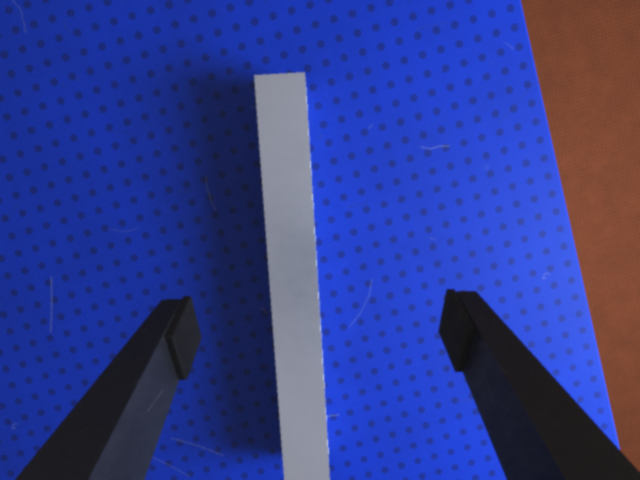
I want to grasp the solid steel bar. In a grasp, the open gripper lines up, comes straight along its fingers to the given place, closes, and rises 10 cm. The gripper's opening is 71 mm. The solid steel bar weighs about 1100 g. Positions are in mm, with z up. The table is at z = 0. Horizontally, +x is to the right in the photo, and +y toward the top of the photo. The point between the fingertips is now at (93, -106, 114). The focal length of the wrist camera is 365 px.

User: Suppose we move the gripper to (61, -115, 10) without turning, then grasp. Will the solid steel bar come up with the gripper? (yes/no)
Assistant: yes

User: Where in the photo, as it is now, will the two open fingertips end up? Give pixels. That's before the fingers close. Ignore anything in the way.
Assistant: (200, 278) and (324, 274)

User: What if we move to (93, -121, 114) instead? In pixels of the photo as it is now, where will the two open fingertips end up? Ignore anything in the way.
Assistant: (198, 366) and (440, 359)
